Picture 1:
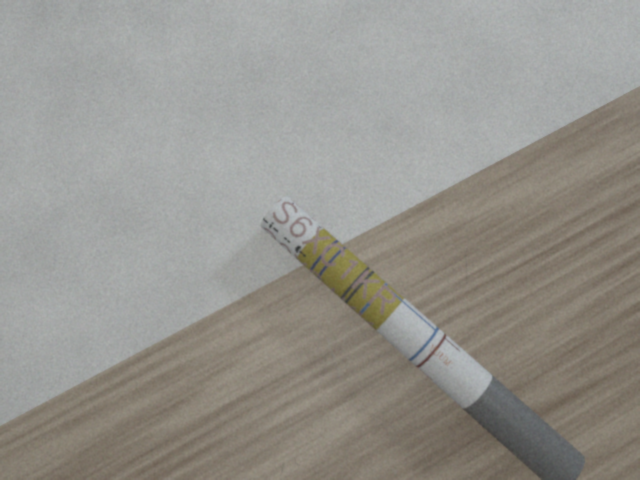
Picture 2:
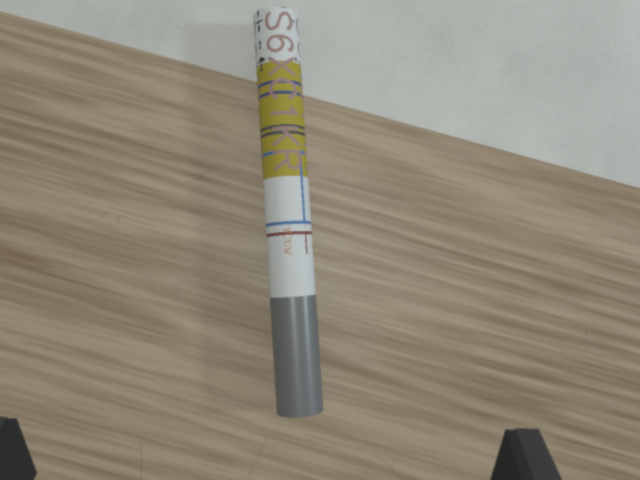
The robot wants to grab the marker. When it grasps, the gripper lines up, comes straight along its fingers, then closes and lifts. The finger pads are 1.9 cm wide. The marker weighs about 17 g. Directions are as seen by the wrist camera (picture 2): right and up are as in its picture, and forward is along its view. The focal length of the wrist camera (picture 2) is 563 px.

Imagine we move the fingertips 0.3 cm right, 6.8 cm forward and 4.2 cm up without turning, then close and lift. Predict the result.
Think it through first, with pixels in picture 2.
Open fingertips: (140, 251) and (443, 259)
Their height above the table: 1.1 cm
Way in: clear.
The fingers overlap it by 1.3 cm from their tips.
Width at the pads: 1.6 cm
Once gripped, the pads press on it about 5° from head-on.
Weight: about 17 g
Center of mass: (287, 211)
The pads can hold that.
Answer: It's held firmly, and lifts cleanly.
